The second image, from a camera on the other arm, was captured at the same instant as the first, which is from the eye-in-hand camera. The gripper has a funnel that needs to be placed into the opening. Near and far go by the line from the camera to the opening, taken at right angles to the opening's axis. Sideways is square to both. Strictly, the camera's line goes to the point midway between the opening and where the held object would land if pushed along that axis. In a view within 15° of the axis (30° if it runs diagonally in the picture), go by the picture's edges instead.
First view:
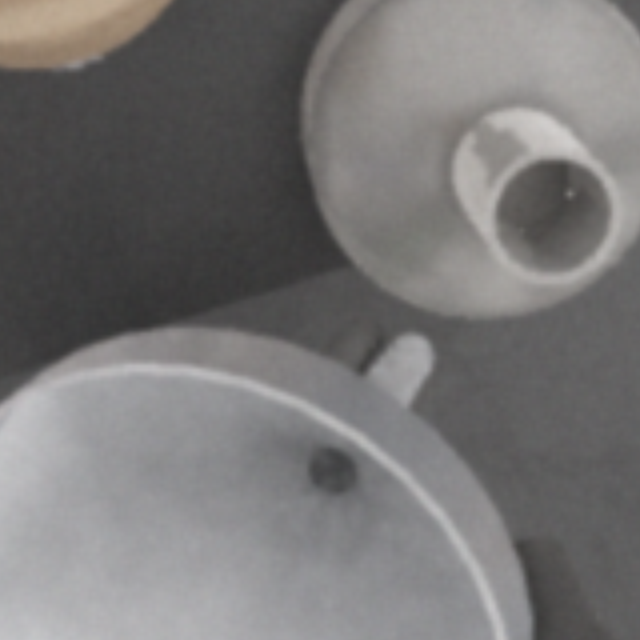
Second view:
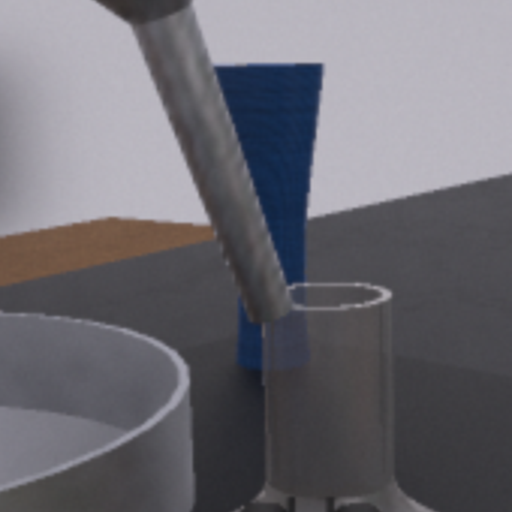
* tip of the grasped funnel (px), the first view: x=412, y=355
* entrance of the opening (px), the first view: x=553, y=216
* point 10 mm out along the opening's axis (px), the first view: x=568, y=234
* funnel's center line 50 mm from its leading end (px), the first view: x=312, y=498
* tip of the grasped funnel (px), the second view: x=271, y=311
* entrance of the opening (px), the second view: x=326, y=295
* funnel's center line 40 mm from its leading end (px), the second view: x=166, y=28
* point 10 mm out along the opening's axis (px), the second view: x=325, y=232
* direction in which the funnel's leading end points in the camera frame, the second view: [0.31, 0.87, 0.38]
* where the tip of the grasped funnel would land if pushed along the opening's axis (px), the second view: x=271, y=337
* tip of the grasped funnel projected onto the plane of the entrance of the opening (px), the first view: x=409, y=347

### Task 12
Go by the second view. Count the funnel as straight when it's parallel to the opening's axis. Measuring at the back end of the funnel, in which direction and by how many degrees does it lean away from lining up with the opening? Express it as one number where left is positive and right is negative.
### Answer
+17°

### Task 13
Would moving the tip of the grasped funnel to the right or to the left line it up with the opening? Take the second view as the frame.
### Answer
right

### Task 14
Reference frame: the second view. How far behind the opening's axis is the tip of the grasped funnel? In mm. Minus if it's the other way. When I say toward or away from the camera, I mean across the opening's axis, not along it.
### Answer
-27.5

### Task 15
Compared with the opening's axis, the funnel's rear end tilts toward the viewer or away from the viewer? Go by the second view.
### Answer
toward

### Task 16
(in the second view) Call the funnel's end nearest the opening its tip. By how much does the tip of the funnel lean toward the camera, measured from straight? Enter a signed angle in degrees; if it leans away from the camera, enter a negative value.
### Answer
-11°

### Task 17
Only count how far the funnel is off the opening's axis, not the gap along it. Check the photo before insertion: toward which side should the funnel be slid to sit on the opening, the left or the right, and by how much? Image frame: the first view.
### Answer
The right, 27.9 mm

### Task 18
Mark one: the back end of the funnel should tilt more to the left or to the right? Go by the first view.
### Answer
right

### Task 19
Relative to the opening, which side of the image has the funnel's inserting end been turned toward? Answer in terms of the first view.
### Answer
Right
